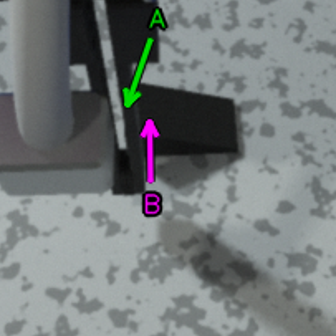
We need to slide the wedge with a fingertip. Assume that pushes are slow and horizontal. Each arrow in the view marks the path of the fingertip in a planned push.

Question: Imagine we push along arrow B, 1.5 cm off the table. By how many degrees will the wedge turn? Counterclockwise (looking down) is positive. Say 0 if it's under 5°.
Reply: -14

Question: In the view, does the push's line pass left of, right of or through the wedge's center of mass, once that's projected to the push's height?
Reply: Left of it

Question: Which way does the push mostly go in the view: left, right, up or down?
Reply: up

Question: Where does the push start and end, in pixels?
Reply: From (150, 180) to (149, 121)
